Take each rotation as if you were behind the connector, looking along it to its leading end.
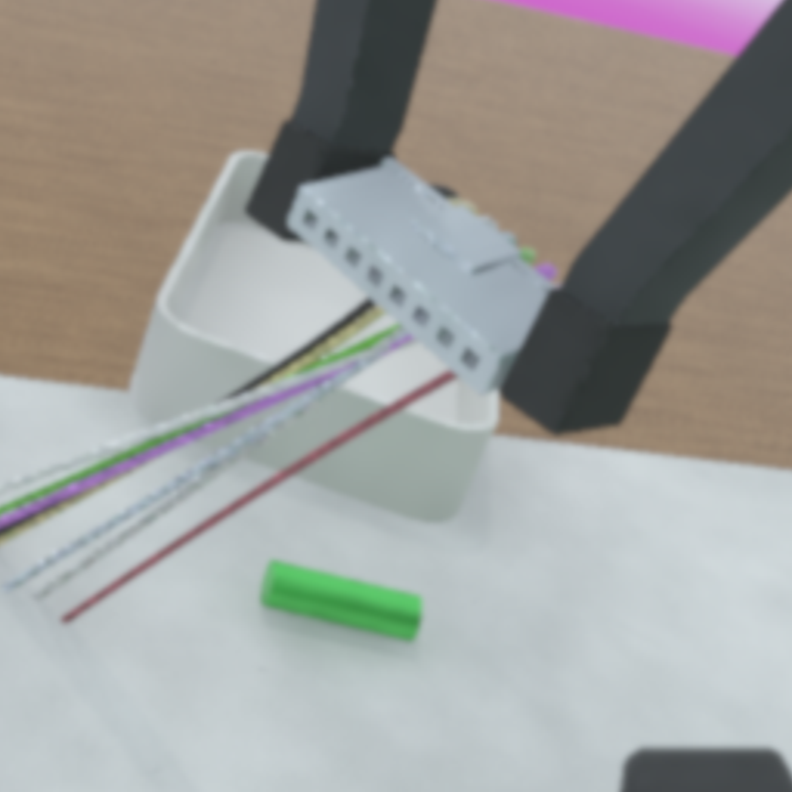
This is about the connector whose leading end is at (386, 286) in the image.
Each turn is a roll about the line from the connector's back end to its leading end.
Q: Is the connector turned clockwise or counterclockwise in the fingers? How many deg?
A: counterclockwise, 6.7 degrees
